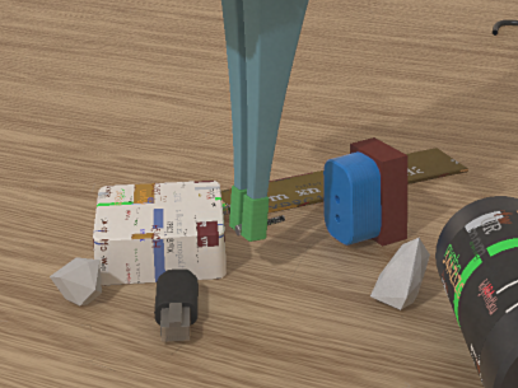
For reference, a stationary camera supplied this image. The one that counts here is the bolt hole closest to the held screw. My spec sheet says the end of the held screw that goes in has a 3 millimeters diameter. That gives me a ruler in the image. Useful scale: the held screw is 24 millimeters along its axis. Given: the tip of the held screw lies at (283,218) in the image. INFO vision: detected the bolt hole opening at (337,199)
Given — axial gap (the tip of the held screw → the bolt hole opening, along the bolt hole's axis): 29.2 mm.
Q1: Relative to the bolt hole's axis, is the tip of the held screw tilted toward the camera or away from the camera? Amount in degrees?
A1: Toward, 1°

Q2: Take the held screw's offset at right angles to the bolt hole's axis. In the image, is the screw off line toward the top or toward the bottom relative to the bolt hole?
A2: Toward the bottom
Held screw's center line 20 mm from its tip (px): (244,228)
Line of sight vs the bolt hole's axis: 60°
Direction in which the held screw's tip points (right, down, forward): [0.88, -0.14, 0.45]
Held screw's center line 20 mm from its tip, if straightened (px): (244,228)
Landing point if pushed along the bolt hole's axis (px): (338,203)
